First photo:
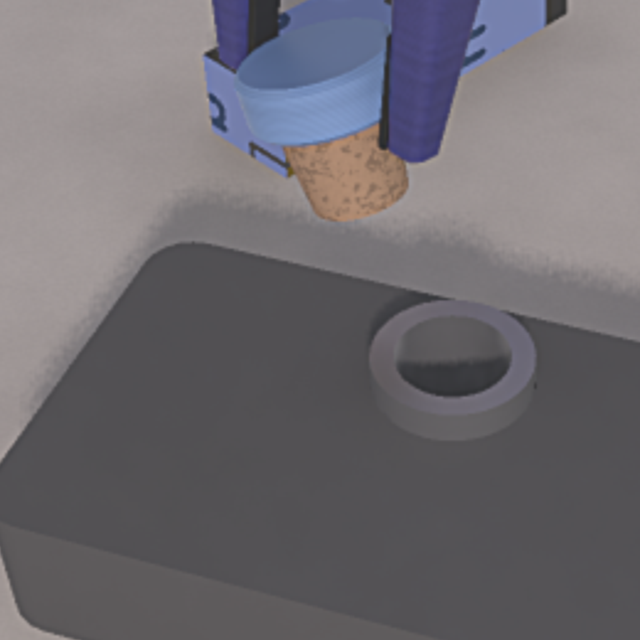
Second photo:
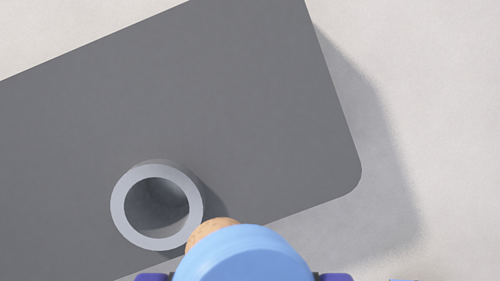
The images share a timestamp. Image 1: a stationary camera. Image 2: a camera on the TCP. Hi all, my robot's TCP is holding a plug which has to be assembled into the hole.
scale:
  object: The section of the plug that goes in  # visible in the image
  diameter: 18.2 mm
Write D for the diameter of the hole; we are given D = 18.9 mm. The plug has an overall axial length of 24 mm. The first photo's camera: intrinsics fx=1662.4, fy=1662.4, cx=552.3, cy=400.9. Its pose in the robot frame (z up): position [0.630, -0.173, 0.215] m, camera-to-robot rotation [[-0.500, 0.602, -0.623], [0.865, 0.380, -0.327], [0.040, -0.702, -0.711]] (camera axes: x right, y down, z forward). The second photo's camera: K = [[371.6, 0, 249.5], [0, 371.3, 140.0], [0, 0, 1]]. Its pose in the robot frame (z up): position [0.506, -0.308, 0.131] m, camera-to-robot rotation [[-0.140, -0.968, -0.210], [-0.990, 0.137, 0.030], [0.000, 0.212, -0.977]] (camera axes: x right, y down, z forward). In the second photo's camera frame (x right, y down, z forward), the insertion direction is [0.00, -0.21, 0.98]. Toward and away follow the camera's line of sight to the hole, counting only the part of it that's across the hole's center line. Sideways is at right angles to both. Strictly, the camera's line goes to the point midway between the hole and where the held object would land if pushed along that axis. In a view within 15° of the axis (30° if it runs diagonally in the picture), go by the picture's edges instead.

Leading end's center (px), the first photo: (360, 195)
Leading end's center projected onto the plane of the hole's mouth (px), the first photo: (366, 299)
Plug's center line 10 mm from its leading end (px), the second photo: (229, 271)
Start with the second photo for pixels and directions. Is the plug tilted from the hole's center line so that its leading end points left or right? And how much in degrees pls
15.9 deg left
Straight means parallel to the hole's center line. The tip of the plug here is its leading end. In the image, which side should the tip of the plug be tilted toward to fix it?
Right
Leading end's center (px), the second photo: (218, 249)
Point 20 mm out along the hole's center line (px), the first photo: (452, 259)
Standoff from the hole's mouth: 21.6 mm
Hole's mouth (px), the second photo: (156, 208)
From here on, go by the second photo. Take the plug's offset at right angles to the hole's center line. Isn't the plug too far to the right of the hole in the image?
Yes
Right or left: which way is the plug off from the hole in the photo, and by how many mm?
Right, 18.5 mm
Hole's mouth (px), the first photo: (452, 355)
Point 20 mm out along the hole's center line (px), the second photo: (135, 241)
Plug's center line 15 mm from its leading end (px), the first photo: (332, 108)
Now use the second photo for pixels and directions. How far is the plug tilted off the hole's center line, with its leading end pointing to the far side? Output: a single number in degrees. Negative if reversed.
+8.2
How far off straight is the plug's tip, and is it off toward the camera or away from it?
8.2°, away from the camera
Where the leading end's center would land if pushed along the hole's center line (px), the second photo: (225, 211)
